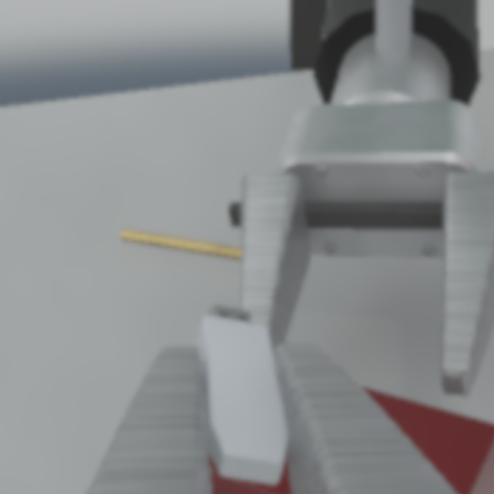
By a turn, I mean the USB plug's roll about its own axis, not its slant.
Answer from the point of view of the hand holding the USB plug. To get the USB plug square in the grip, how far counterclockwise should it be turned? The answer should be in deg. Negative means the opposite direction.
14
